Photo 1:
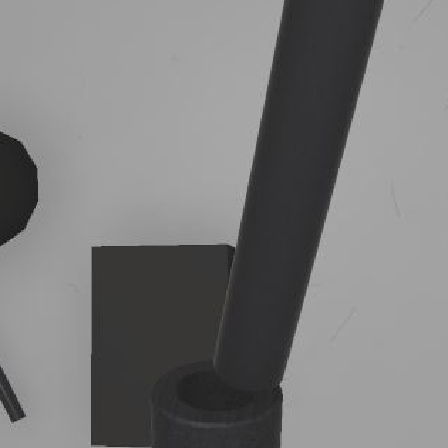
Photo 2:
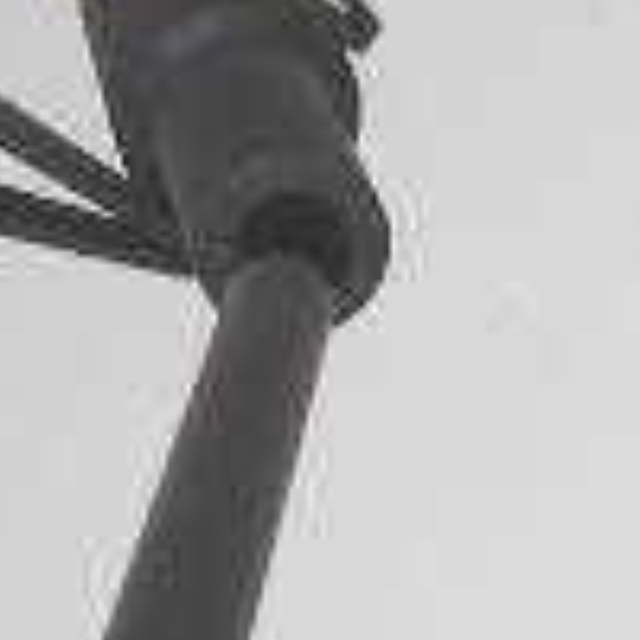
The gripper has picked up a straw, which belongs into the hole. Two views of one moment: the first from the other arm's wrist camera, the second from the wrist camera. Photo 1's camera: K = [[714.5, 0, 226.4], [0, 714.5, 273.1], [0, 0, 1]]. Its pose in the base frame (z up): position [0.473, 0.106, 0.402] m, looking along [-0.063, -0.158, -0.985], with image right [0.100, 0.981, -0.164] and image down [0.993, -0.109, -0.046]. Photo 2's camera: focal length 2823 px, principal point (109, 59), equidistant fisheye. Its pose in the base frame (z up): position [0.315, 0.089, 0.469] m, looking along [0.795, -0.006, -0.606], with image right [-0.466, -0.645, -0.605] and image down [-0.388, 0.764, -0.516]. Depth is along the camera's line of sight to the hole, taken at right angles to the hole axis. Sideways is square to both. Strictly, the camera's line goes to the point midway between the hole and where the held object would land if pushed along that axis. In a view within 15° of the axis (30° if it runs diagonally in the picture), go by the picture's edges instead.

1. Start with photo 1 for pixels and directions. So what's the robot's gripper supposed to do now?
Swing the straw's rear end 9° left and 12° away from the camera, pivoting on its tip. Move the straw 3.8 mm left and 1.2 mm towards the camera. Then slide it straight in.
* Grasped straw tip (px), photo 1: (248, 367)
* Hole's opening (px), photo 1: (216, 389)
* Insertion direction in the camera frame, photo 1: [-0.01, 0.94, 0.34]
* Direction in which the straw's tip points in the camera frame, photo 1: [-0.16, 0.84, 0.52]
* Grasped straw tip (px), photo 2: (280, 305)
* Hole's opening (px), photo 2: (293, 249)
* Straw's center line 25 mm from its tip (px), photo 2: (240, 434)
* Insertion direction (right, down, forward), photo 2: [-0.08, -0.29, 0.95]
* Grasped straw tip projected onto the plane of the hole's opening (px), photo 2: (275, 294)
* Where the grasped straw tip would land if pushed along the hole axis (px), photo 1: (248, 385)
